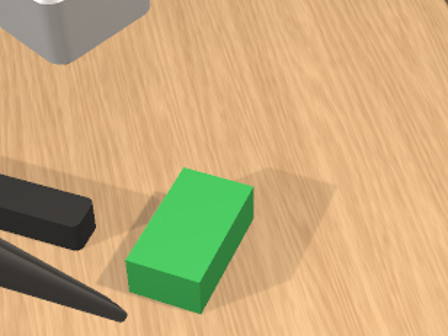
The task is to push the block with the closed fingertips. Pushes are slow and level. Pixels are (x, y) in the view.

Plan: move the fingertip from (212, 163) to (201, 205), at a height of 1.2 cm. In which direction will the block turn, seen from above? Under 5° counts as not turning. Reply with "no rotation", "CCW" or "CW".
no rotation
